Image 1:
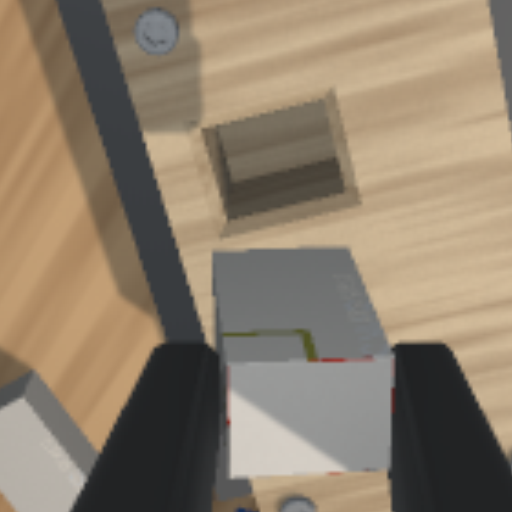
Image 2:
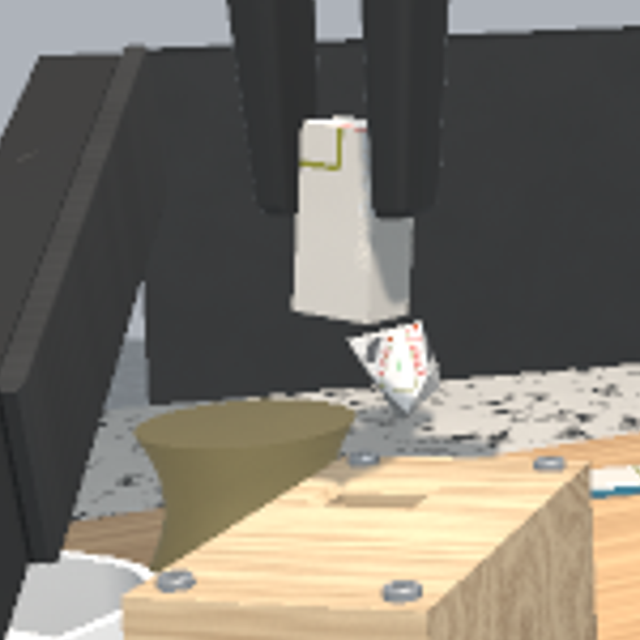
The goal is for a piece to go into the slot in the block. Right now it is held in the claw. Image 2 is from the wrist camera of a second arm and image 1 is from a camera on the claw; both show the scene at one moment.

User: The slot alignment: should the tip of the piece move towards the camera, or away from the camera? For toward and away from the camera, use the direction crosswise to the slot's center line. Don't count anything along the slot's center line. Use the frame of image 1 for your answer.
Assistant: Towards
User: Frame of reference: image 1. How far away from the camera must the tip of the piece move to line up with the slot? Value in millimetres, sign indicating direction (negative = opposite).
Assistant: -5.4
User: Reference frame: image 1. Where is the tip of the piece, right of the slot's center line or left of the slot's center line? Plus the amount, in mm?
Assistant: 1.5 mm right
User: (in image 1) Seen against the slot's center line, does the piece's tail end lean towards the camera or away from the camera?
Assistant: Towards
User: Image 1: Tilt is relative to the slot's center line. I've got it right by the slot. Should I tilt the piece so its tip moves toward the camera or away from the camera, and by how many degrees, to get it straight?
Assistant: Tip toward the camera, 2°
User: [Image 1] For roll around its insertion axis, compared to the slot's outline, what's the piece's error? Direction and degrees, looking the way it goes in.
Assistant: Clockwise 14°
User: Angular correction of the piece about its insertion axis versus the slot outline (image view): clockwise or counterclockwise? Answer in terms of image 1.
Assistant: counterclockwise
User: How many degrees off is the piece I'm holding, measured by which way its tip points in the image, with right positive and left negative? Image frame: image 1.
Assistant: -6°
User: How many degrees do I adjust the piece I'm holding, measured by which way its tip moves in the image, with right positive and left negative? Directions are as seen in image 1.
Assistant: 6°
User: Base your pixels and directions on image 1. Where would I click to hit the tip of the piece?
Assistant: (280, 297)
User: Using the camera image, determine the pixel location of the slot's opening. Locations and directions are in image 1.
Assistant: (274, 164)
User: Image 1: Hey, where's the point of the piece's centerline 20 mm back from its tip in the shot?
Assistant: (298, 371)
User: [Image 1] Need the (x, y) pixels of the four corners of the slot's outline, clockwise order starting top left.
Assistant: (199, 132), (323, 101), (346, 196), (226, 225)
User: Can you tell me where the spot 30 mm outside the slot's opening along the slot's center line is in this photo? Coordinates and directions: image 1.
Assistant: (268, 247)
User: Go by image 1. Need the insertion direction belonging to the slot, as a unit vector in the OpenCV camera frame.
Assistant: [0.01, -0.48, 0.88]
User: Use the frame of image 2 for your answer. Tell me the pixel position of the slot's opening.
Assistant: (373, 494)
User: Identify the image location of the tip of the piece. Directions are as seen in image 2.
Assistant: (350, 313)
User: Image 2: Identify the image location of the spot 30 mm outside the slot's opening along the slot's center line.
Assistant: (364, 311)
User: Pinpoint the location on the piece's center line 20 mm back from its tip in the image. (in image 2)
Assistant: (357, 188)
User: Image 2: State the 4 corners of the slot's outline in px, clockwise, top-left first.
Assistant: (312, 502), (342, 482), (432, 485), (405, 505)
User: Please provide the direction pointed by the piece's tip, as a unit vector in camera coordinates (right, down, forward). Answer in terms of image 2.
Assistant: [-0.06, 0.99, 0.08]
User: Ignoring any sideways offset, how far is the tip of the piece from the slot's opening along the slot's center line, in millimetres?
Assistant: 30.7 mm
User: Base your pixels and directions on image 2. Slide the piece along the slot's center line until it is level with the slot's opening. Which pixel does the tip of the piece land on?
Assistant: (359, 503)
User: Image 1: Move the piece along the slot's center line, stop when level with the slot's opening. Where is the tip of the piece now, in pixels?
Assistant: (283, 206)
